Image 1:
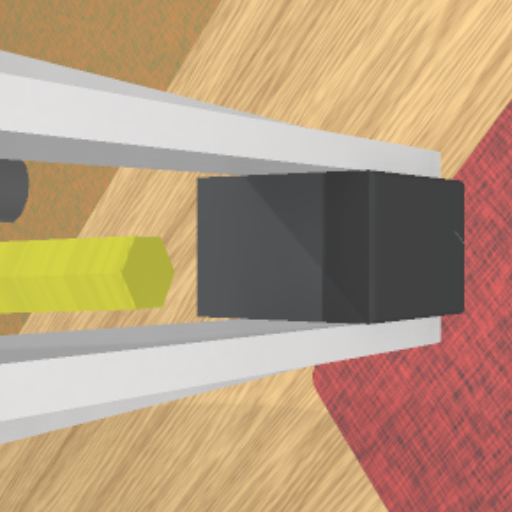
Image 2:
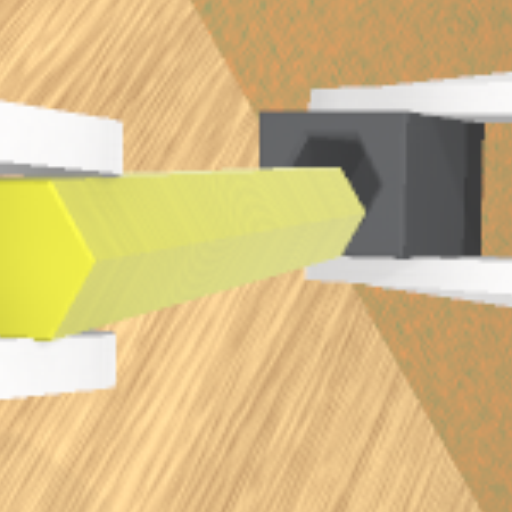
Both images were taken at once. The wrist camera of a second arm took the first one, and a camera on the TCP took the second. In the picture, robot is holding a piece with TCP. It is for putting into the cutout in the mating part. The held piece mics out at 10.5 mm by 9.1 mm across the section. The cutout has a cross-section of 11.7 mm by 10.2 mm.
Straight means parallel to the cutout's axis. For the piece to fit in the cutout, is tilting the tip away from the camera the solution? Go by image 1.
No
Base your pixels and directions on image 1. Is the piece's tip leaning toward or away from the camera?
It's leaning away from the camera.
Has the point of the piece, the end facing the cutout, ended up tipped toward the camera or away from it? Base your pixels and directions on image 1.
Away from it
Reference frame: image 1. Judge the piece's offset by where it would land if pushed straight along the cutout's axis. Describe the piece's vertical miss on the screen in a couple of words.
Too far down
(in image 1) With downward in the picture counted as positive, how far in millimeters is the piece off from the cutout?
+3 mm
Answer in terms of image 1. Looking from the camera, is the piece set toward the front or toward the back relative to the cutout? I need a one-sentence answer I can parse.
It is set toward the front.
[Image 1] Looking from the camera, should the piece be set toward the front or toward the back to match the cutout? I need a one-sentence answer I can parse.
It should be set toward the back.
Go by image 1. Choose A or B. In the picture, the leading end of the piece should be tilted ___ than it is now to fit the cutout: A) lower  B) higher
A
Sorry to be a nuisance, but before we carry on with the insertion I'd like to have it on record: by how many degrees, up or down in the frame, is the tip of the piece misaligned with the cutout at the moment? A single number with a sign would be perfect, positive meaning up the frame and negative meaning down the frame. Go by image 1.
+2°
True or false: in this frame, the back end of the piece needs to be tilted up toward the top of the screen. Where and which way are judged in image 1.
True
